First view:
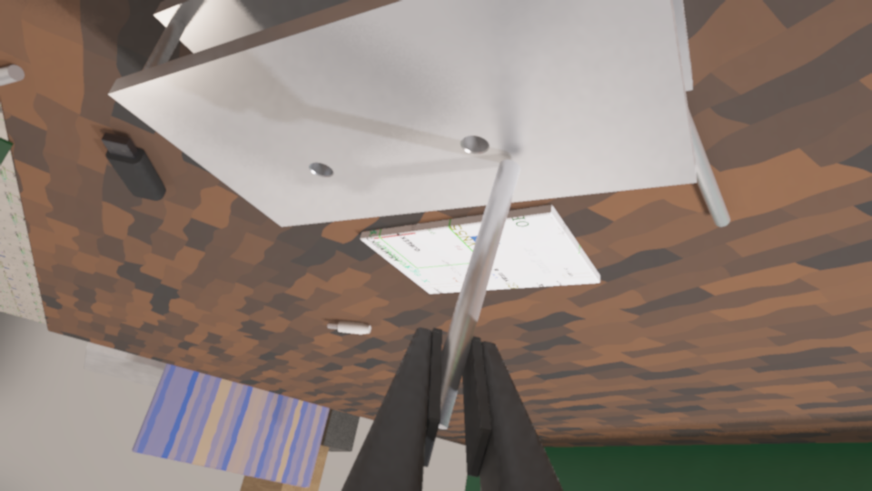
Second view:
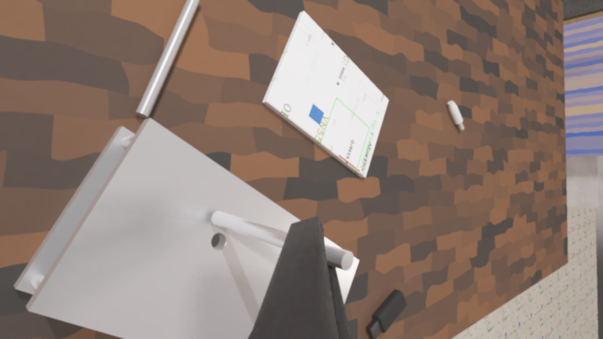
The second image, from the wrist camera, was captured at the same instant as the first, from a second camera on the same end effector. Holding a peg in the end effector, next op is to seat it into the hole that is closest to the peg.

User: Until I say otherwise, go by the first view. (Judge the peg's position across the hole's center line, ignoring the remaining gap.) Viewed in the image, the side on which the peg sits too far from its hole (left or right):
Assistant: Right

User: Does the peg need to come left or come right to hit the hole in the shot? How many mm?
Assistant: Left, 10.7 mm

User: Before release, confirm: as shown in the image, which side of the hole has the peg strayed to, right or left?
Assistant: Right

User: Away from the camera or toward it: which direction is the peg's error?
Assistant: Away from the camera.

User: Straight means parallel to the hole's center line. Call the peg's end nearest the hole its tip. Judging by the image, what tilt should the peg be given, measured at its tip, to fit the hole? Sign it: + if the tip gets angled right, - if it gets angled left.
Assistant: -6.9°

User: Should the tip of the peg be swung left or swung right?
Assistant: It should be swung left.

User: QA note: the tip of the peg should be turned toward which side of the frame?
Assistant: Left
